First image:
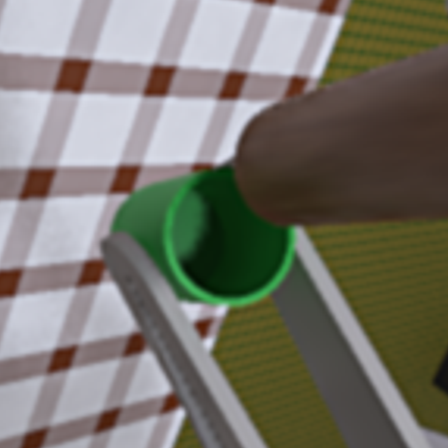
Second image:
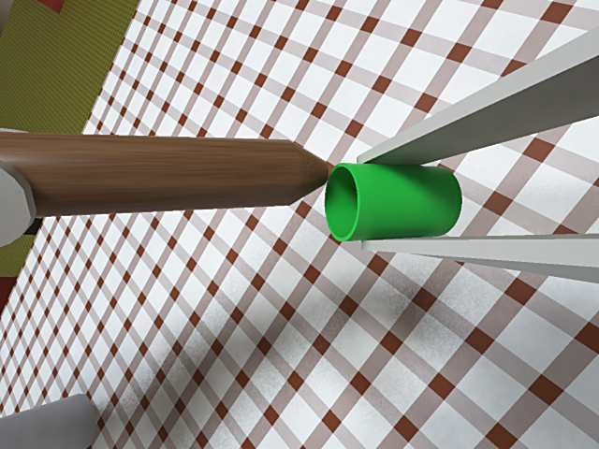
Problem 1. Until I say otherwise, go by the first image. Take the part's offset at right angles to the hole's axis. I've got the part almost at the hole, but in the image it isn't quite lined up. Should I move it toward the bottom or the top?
bottom
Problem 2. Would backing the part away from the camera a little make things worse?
Yes
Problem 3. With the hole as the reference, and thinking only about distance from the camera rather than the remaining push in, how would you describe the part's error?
Further from the camera than the target
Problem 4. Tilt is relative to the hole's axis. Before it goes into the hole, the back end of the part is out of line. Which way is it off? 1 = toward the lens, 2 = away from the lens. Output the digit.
1
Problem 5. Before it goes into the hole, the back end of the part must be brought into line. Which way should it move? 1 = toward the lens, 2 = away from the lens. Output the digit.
2
